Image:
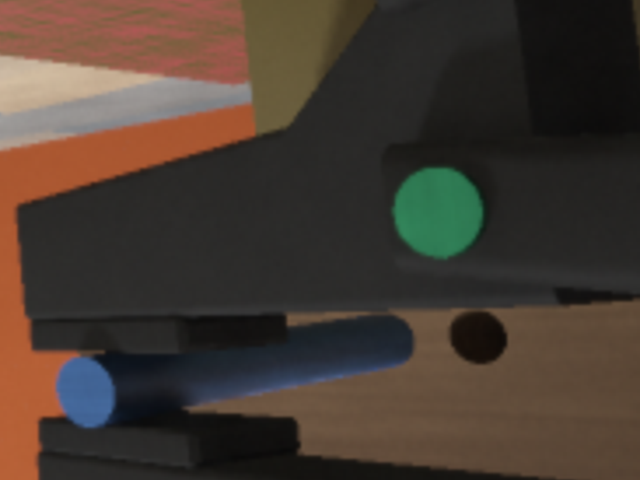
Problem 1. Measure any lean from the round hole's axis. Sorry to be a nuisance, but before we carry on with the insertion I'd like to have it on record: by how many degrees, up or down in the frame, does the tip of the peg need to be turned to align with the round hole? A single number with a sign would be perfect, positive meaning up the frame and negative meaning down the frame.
-2°
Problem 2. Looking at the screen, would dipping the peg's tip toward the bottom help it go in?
Yes
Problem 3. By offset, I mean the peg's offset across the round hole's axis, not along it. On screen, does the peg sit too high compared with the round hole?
Yes
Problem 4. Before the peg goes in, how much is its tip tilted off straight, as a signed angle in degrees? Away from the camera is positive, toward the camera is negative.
+4°
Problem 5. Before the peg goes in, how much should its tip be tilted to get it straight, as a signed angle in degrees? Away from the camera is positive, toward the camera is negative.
-4°
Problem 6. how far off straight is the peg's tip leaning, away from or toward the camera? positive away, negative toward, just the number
+4°
